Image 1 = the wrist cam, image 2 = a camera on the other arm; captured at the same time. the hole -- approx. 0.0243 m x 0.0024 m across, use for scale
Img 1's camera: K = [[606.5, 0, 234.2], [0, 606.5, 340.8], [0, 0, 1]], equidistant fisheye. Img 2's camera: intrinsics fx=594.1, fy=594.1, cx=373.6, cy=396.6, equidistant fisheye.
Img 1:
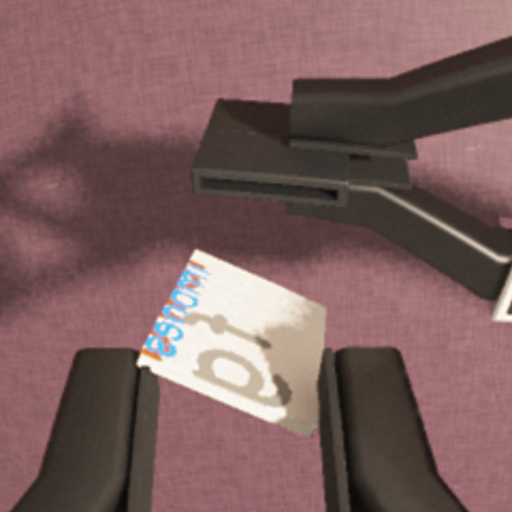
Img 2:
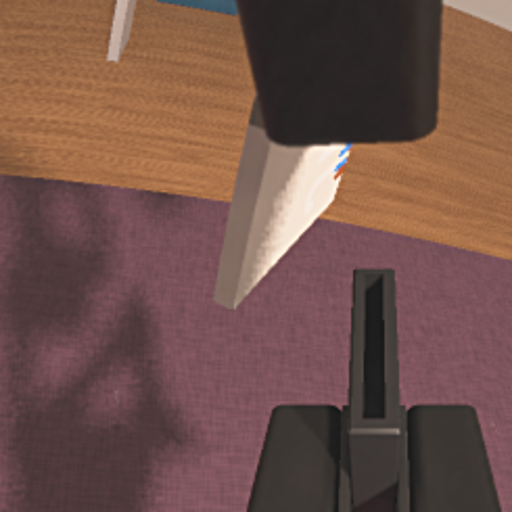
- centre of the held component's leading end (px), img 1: [259, 283]
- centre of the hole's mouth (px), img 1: [268, 188]
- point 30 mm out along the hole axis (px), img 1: [245, 313]
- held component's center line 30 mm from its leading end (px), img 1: [229, 387]
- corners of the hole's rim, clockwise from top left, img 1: [199, 177], [338, 189], [337, 201], [200, 188]
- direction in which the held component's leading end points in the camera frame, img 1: [0.16, -0.52, 0.84]
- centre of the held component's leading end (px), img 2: [280, 244]
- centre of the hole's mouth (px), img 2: [374, 337]
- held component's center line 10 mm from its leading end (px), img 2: [303, 161]
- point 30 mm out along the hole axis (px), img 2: [374, 96]
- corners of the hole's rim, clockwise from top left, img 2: [364, 274], [383, 274], [385, 419], [362, 419]
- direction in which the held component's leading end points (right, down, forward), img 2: [-0.31, 0.62, 0.72]
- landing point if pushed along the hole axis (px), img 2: [293, 340]
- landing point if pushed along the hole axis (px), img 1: [268, 230]

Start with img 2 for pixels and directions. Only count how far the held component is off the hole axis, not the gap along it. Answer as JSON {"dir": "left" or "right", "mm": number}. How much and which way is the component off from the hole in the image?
{"dir": "left", "mm": 9.6}

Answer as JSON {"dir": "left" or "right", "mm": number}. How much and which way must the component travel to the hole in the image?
{"dir": "right", "mm": 9.6}

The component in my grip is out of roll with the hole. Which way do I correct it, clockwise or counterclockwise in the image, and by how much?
Counterclockwise, by 19.4°.

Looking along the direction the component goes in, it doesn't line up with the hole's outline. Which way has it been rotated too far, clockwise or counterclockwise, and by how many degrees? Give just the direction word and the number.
clockwise 19.4

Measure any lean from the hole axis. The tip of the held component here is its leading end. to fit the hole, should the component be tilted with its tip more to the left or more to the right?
right

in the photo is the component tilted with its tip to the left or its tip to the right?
left

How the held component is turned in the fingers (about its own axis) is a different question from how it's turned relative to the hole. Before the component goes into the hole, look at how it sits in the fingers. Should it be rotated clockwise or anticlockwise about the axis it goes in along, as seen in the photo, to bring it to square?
It should be rotated anticlockwise.

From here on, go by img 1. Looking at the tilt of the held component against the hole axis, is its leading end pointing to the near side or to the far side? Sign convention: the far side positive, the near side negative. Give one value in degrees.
17.8

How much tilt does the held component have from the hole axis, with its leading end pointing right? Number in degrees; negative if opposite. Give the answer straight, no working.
2.9

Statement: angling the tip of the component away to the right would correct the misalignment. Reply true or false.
false
